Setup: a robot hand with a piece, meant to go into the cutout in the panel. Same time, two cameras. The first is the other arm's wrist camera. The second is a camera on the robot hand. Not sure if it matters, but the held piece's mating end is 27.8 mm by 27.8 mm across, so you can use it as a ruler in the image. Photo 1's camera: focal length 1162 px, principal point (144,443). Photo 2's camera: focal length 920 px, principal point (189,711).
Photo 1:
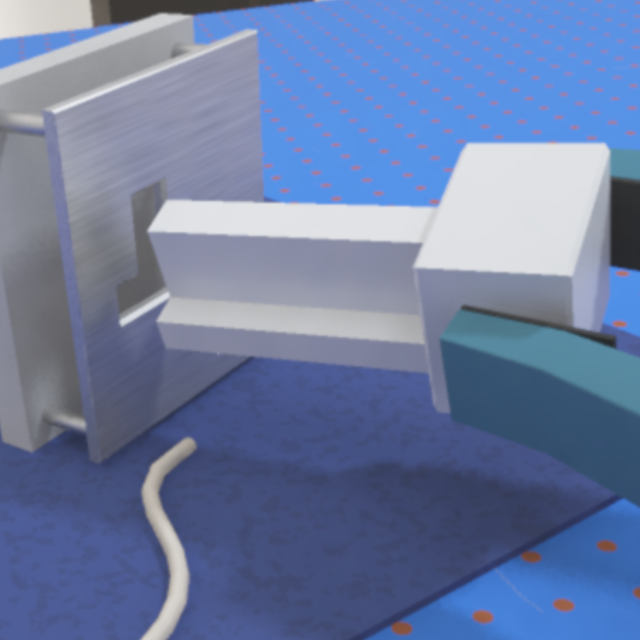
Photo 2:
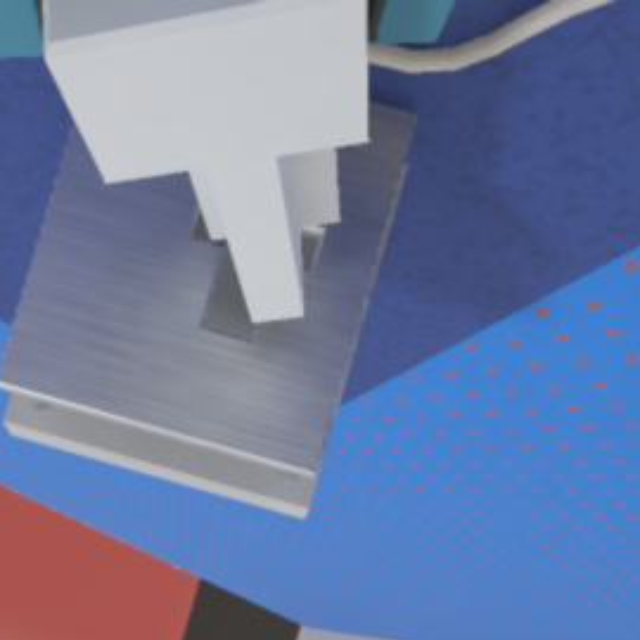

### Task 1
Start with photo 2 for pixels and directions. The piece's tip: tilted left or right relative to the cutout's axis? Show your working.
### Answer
Tip at (275,256)
50 mm back along its center line: (243,101)
If it were straight, that would be at (303,97)
The difference has a component of 59.5 px left
At about 6.13 px/mm, that's 59.5 / 6.13 = 9.7 mm
Its rear end leans asin(9.7 / 50) = 11° that way, so its tip points right
So: Right

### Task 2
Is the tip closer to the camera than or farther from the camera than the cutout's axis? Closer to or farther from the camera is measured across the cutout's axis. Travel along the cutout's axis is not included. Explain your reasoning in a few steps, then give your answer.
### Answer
Photo 2: tip at (275,256), cutout at (244,273)
Photo 1: tip at (173,263), cutout at (154,246)
Let g be the gap along the axis, d the offset away from photo 2's camera, and s the offset to the right in photo 2
s ≈ 6.3 mm
In photo 2 it looks 4.0 mm out along the axis: 0.45 g + 0.89 d - 0.03 s = 4.0
In photo 1 it looks 5.2 mm out along the axis: 0.8 g + 0.34 d - 0.49 s = 5.2
Solving: g = 10.6 mm, d = -0.7 mm
So: Closer

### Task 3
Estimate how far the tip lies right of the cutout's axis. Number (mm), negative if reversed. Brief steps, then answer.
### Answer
Tip at (275,256), cutout at (244,273)
Gap along the axis ≈ 10.8 mm
Pushed straight in, it lands at (271,280)
Its miss has a component of 27.6 px right
Scale that way ≈ 4.37 px/mm
Offset = 27.6 / 4.37 = 6.3 mm
So: 6.3

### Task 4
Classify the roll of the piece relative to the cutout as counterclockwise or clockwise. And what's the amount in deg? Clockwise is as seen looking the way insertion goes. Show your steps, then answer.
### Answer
Across its tip, its midline runs from (212,264) to (340,247)
Matched to the cutout, that would run from (215,245) to (338,267)
So it's rolled about 18° counterclockwise
So: 18 degrees counterclockwise
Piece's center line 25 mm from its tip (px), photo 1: (273,269)
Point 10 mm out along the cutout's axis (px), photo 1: (187,253)
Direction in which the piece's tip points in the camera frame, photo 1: [-0.87, -0.12, 0.47]
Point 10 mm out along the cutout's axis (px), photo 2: (247,250)
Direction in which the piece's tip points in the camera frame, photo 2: [0.20, 0.02, 0.98]
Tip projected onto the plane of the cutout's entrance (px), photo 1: (137,255)
